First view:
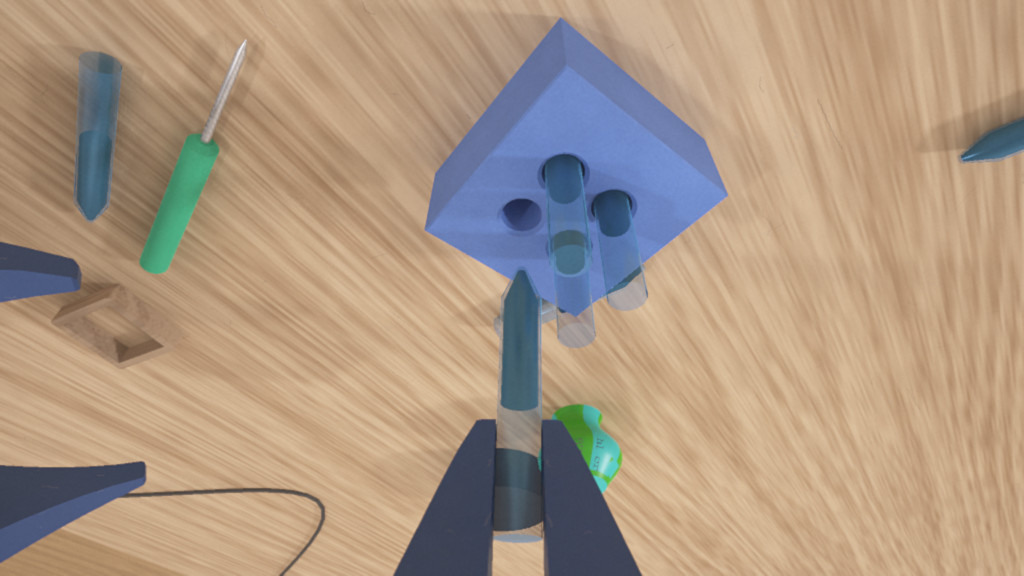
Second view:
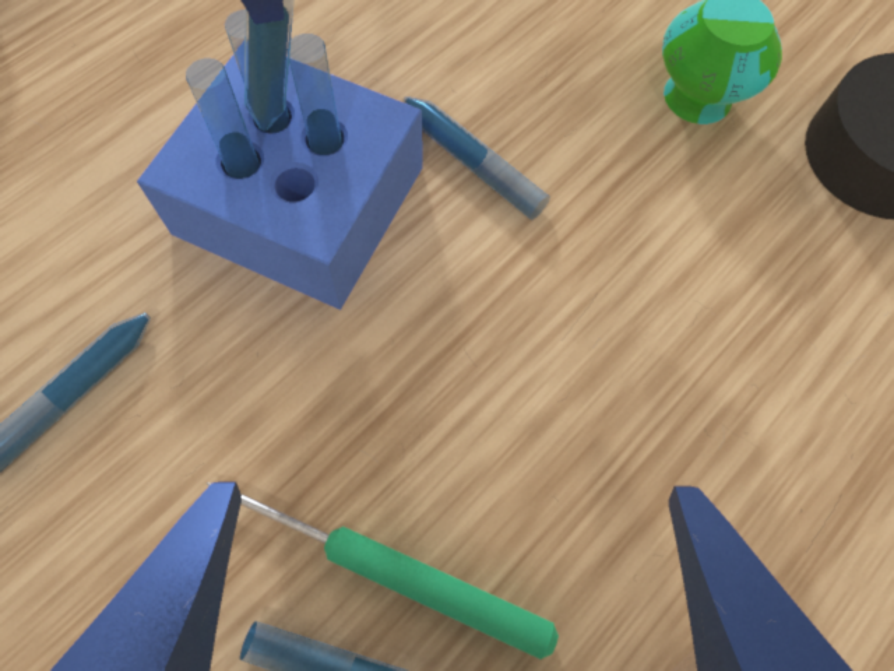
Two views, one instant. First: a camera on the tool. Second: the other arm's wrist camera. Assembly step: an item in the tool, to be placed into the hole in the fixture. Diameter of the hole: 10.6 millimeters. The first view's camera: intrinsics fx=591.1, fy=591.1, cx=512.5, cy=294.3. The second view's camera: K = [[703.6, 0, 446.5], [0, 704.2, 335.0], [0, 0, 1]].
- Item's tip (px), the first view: (521,269)
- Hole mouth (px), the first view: (521,217)
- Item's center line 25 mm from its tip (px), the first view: (520,370)
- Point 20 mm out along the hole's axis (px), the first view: (521,269)
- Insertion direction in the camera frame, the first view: [0.01, -0.70, 0.71]
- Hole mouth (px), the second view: (294,182)
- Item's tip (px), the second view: (264,126)
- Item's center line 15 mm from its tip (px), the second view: (266,79)
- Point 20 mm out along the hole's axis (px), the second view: (279,133)
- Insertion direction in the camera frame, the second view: [-0.03, 0.38, 0.92]
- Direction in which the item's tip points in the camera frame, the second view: [-0.26, 0.41, 0.88]
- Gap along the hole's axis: 23.1 mm
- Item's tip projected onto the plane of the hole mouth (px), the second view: (282,184)
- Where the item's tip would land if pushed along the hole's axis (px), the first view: (521,208)
